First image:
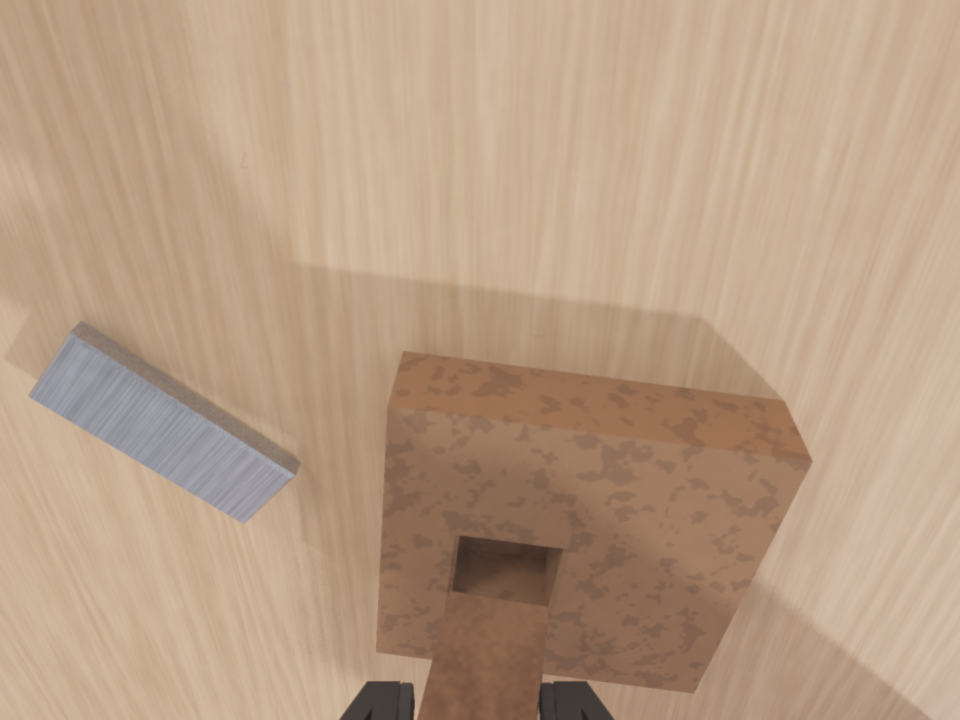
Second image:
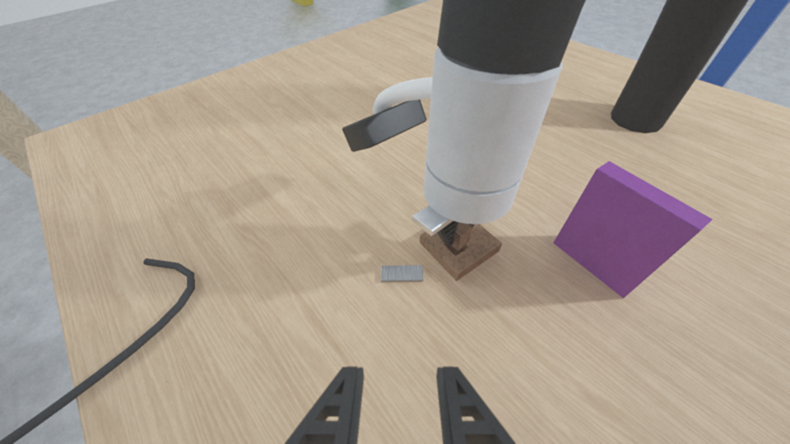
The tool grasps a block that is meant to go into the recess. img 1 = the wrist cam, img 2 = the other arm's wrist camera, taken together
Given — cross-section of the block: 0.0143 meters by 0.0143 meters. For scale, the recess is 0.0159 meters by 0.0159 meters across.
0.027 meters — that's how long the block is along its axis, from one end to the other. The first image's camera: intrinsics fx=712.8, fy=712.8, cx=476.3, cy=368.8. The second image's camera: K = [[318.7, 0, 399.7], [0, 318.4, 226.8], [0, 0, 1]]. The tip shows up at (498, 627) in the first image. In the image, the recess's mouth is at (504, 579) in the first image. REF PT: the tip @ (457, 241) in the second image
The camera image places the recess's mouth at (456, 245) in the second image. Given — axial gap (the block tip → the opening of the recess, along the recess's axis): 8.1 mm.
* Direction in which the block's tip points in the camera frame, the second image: [0.09, 0.54, 0.84]
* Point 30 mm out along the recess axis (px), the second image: (460, 226)
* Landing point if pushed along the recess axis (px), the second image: (456, 246)
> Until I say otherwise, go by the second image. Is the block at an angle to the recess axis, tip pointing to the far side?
Yes
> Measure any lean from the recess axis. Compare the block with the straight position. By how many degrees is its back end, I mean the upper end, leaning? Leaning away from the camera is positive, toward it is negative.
-7°
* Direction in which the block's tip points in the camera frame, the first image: [0.19, -0.59, 0.78]
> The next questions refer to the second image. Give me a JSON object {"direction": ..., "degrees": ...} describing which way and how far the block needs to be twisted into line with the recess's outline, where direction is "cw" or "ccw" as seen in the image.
{"direction": "cw", "degrees": 6}
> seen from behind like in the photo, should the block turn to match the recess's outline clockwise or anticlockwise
clockwise
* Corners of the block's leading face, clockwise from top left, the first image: (450, 590), (549, 606), (544, 662), (452, 646)
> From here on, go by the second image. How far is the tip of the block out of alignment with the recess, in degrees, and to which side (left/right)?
2 degrees, right
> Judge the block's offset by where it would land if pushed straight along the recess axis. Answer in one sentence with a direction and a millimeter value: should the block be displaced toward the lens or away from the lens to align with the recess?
It should be displaced 1.0 mm away from the lens.
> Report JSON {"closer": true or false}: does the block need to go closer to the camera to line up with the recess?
{"closer": false}
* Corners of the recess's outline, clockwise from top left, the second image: (444, 244), (457, 236), (468, 247), (455, 255)
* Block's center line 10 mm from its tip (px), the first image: (486, 691)
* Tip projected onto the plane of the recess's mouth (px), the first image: (500, 583)
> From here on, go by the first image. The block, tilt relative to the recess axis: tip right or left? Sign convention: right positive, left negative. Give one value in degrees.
+7
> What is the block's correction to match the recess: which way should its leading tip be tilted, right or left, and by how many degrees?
Left, 7 degrees
